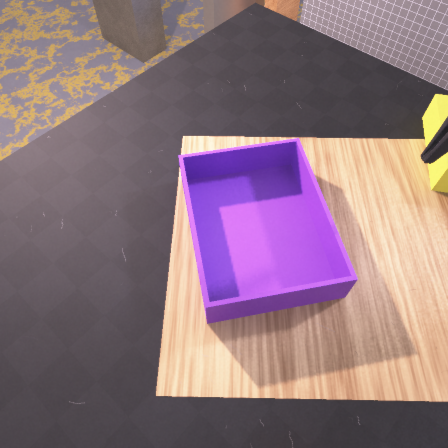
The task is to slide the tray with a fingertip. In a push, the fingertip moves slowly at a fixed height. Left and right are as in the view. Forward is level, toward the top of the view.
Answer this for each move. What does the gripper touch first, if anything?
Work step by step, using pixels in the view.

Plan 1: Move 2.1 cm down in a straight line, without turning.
Path of the gripper's tip: (425, 160) to (414, 176)
Height above the table: 9.3 cm to 7.1 cm
Nothing is in the way.
Answer: Nothing
